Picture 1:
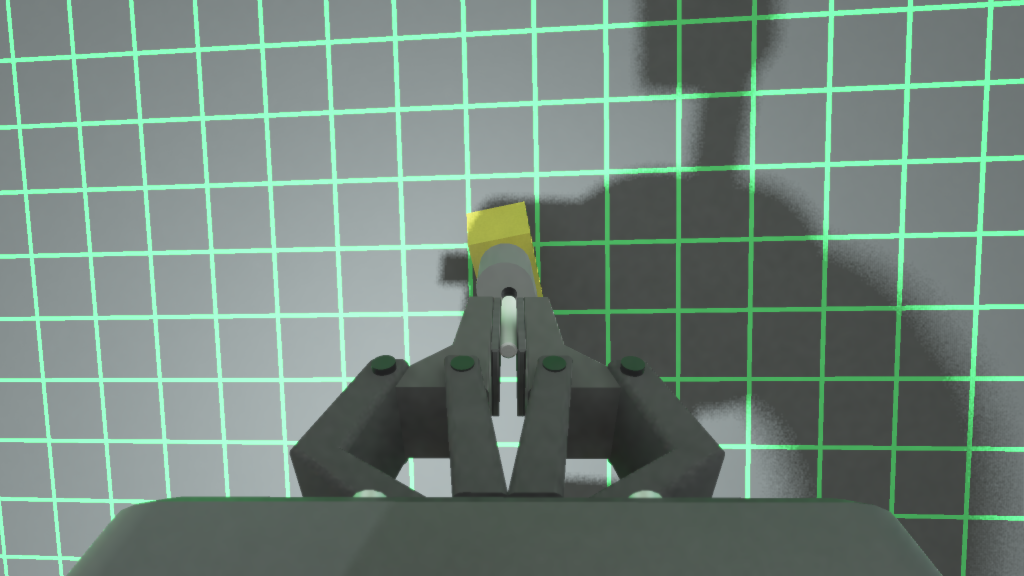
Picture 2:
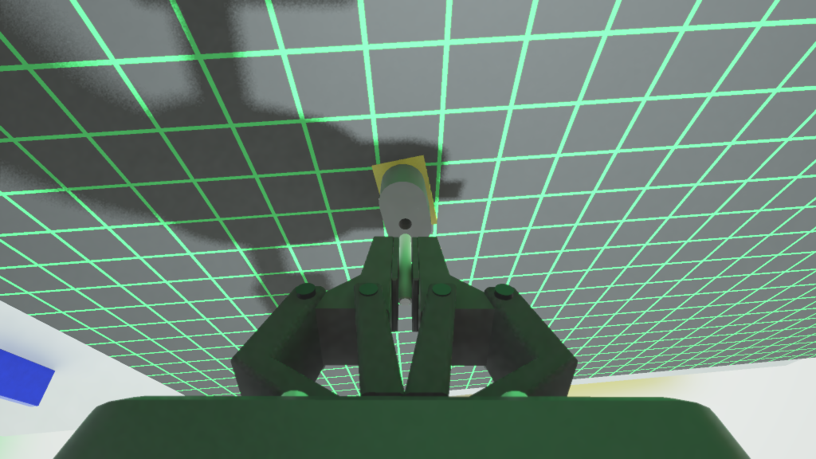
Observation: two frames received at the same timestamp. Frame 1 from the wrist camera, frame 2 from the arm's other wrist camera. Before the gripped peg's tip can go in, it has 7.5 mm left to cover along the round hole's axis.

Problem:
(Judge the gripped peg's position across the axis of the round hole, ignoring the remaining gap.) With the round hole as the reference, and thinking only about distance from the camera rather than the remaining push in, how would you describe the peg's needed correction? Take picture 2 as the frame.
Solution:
Closer to the camera

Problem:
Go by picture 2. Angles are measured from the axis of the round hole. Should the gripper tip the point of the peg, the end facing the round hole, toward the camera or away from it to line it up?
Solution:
Away from it

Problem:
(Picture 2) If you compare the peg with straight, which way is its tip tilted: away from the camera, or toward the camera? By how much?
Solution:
Toward the camera, 5 degrees

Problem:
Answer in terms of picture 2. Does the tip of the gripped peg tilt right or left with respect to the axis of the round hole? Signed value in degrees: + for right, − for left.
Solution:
0

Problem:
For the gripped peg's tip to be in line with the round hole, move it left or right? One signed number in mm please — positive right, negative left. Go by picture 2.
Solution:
0.0
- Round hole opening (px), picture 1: [509, 294]
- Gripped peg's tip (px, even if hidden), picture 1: [509, 301]
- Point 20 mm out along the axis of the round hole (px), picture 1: [508, 326]
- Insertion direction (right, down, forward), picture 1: [0.00, -0.43, 0.90]
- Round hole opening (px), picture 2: [405, 224]
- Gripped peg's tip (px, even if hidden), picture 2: [405, 237]
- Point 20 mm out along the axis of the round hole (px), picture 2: [405, 254]
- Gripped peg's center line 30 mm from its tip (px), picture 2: [405, 299]
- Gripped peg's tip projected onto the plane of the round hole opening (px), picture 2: [405, 226]
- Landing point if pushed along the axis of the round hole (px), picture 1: [509, 290]
